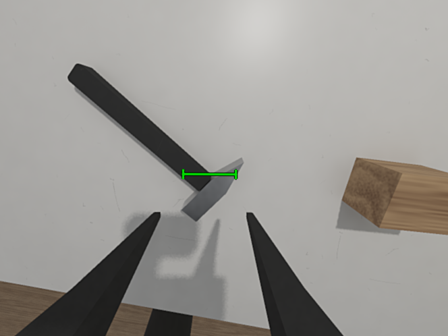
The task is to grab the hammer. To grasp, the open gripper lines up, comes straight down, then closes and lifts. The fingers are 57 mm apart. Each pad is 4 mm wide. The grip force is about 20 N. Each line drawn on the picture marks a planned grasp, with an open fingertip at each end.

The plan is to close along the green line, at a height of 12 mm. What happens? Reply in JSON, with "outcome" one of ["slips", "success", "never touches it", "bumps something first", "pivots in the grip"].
{"outcome": "bumps something first"}
